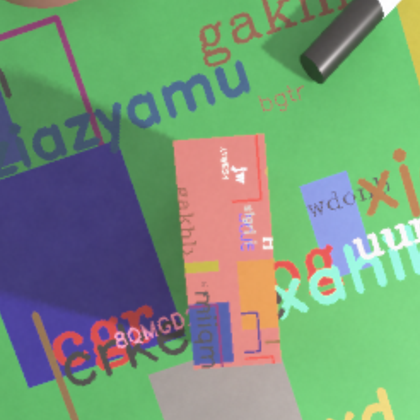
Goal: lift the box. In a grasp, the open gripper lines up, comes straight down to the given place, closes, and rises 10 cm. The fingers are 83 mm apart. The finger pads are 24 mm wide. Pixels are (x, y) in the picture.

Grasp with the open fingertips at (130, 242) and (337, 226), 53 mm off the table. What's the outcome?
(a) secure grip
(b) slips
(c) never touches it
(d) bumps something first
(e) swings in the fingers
a
